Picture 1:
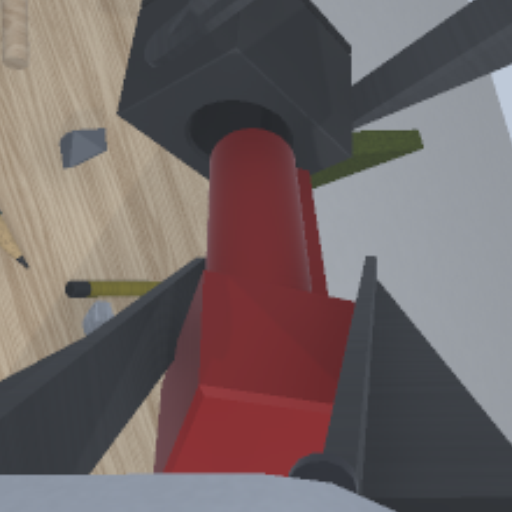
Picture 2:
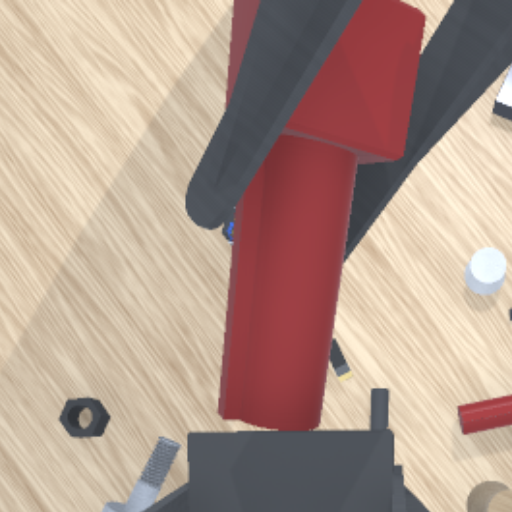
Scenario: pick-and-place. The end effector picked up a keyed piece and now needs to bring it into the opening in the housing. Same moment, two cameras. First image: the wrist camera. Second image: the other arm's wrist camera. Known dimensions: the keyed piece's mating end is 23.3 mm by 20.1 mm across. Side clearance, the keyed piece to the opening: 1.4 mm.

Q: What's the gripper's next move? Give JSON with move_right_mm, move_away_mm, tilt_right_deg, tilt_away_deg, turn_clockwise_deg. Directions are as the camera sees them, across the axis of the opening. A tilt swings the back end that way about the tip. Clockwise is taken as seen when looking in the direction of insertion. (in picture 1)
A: {"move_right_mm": -3.7, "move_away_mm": -5.2, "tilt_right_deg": -4, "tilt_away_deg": 19, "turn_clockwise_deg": 32}
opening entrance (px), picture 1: (239, 137)
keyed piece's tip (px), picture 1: (253, 165)
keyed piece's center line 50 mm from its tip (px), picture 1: (259, 310)
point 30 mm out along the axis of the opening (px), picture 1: (229, 245)
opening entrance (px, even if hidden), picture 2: (303, 432)
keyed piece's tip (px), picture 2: (277, 418)
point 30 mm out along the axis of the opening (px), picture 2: (301, 302)
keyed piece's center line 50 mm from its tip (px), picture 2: (305, 188)
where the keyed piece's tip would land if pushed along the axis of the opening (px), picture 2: (277, 433)
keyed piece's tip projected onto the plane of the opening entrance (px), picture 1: (254, 153)
